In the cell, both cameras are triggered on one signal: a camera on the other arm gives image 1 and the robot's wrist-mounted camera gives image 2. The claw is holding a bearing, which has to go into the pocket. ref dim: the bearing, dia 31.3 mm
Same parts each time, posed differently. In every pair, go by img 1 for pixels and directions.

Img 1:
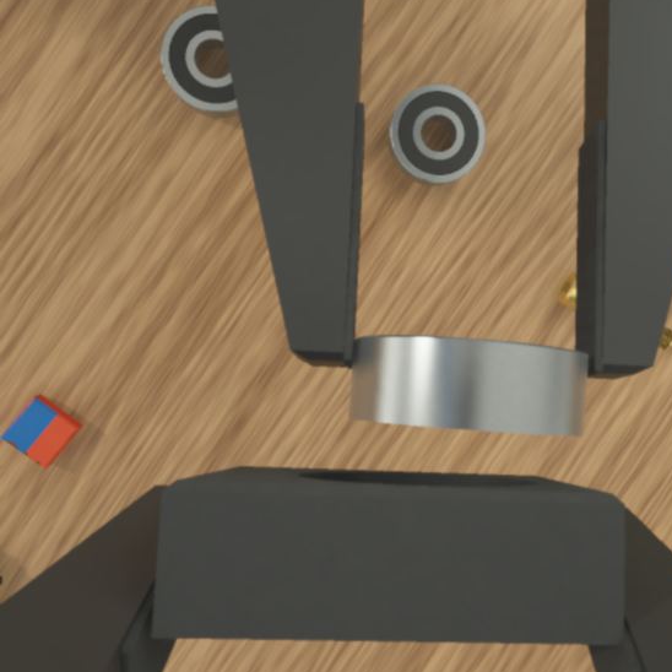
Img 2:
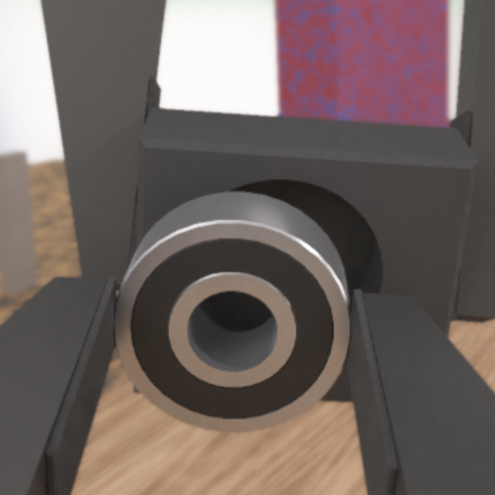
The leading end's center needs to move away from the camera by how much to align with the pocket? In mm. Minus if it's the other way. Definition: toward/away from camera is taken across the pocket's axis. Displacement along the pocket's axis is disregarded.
-0.1
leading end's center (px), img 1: (465, 426)

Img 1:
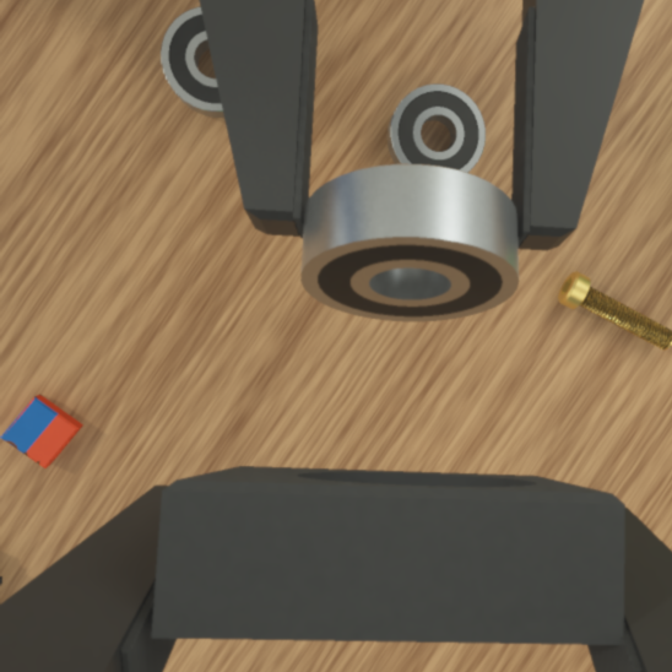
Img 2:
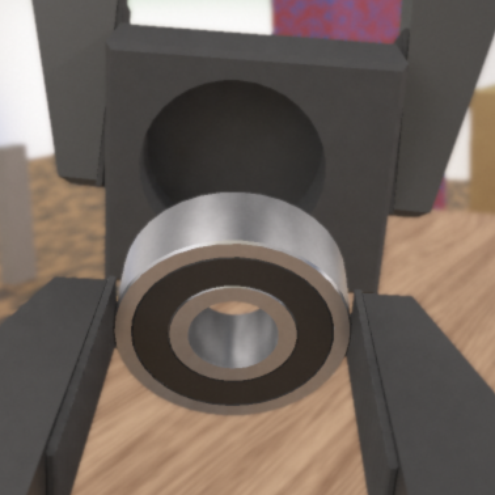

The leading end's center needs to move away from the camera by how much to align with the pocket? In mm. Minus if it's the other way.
-6.3
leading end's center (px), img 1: (410, 284)
